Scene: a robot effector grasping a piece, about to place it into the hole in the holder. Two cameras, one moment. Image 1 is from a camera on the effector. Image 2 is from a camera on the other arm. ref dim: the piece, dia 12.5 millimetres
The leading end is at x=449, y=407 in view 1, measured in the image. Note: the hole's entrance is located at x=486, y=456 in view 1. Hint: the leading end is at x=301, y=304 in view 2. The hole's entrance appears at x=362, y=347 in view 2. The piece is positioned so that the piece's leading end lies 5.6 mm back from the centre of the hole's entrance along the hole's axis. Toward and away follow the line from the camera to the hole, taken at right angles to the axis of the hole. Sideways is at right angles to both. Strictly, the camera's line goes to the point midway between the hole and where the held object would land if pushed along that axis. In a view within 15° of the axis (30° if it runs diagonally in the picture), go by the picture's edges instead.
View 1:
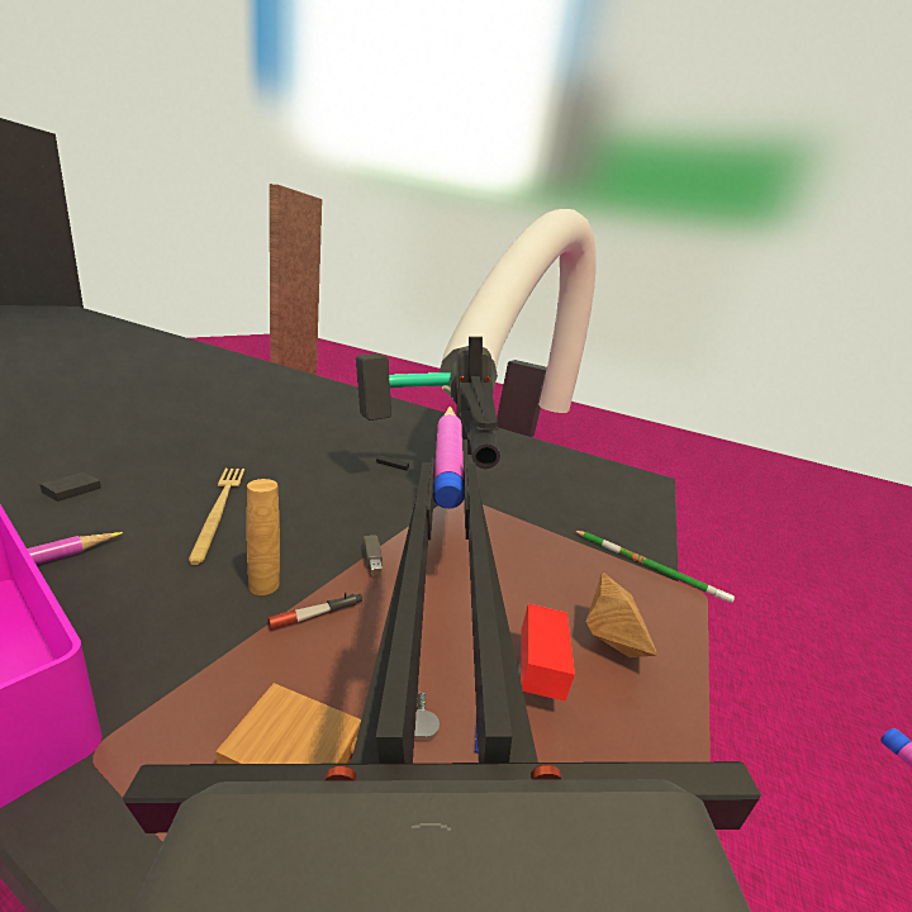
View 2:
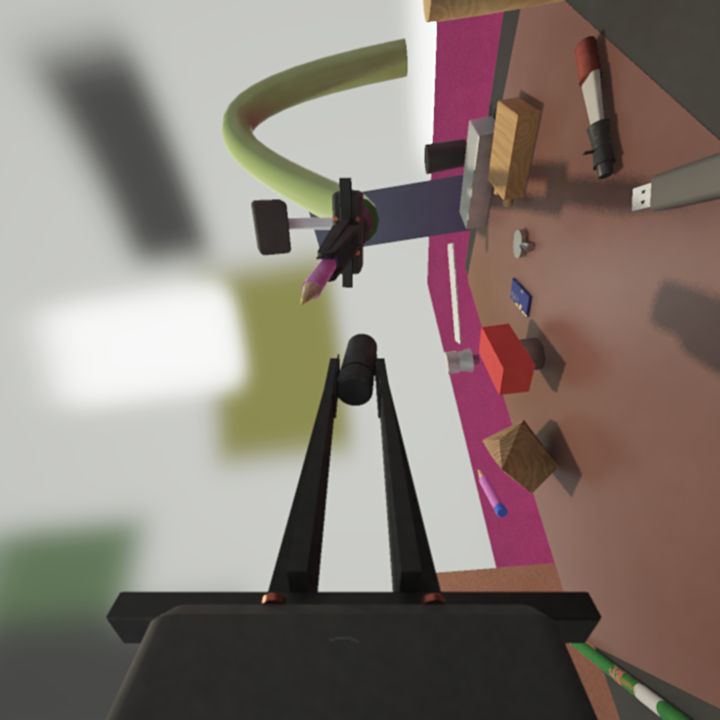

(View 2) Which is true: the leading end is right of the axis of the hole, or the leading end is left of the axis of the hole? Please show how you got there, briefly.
Leading end at x=301, y=304, hole at x=362, y=347
Gap along the axis ≈ 5.6 mm
Pushed straight in, it lands at x=299, y=307
Its miss has a component of 73.3 px left
Scale that way ≈ 1.78 px/mm
Offset = 73.3 / 1.78 = 41.2 mm
Answer: Left
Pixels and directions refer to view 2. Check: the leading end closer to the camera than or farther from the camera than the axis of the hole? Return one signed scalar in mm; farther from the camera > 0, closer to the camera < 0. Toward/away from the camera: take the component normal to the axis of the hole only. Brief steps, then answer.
View 2: leading end at x=301, y=304, hole at x=362, y=347
View 1: leading end at x=449, y=407, hole at x=486, y=456
Let g be the gap along the axis, d the offset away from view 2's camera, and s the offset to the right in view 2
s ≈ -41.2 mm
In view 2 it looks 17.6 mm out along the axis: 0.46 g - 0.86 d - 0.2 s = 17.6
In view 1 it looks -14.9 mm across the axis (right is positive): 0.98 d + 0.17 s = -14.9
Solving: g = 5.3 mm, d = -8.1 mm
Answer: -8.1
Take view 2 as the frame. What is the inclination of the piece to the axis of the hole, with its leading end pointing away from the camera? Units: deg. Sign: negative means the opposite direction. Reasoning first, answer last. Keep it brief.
Leading end at x=301, y=304
50 mm back along its center line: x=319, y=277
If it were straight, that would be at x=318, y=279
The difference has a component of 1.9 px closer to the camera
At about 1.39 px/mm, that's 1.9 / 1.39 = 1.4 mm
Its tail end leans asin(1.4 / 50) = 2° that way, so its leading end points farther from the camera
Answer: +2
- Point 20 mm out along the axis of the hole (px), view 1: x=489, y=472
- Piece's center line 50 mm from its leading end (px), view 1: x=449, y=446
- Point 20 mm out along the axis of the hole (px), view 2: x=365, y=332
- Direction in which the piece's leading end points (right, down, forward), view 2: [-0.10, 0.51, -0.86]
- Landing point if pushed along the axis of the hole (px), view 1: x=449, y=404
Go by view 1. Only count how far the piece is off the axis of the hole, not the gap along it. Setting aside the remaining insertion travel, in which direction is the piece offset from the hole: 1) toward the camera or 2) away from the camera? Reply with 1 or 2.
1
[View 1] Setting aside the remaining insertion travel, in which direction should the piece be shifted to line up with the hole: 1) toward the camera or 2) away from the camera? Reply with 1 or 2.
2
